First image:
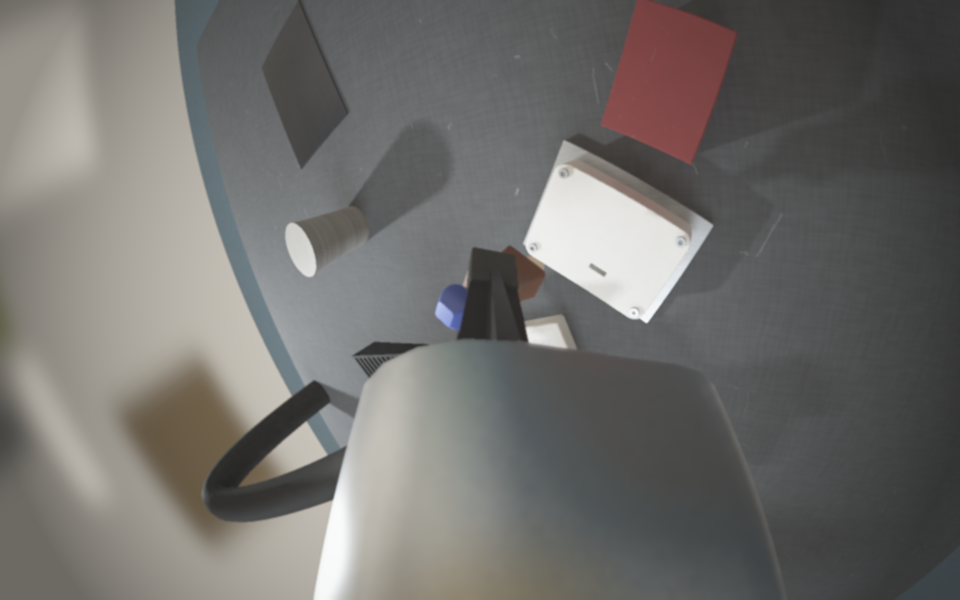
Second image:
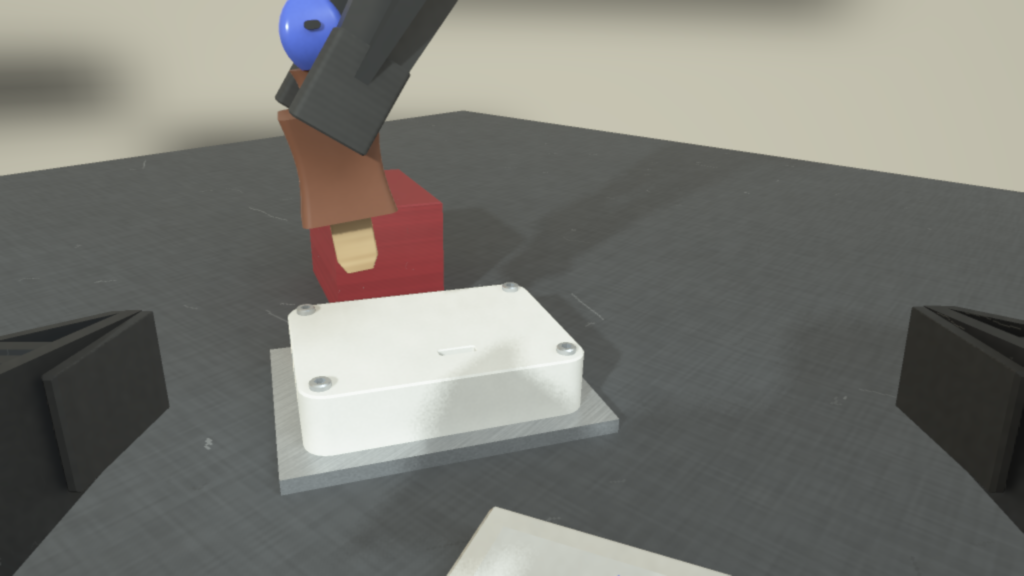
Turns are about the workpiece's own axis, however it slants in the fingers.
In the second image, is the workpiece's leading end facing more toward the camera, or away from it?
away
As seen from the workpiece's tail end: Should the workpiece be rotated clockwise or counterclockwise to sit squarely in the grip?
counterclockwise
